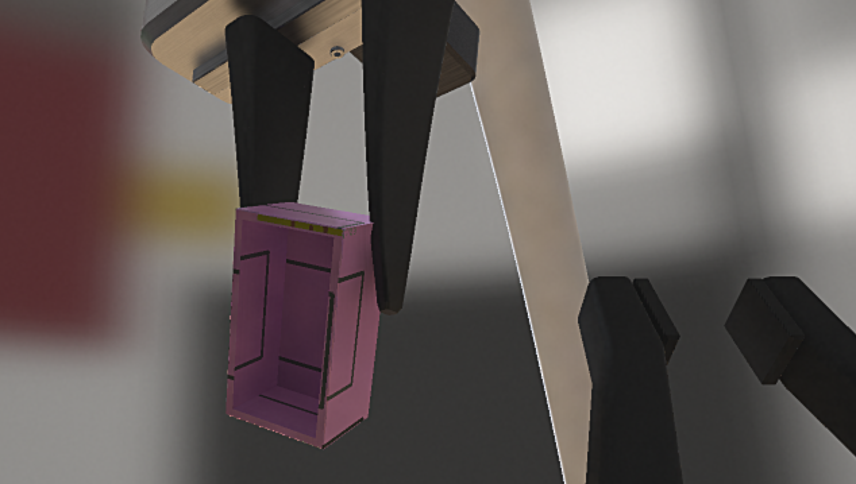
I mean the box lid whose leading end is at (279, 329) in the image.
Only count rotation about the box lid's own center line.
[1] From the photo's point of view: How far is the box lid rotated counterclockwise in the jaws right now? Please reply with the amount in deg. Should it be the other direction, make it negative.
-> -24.7
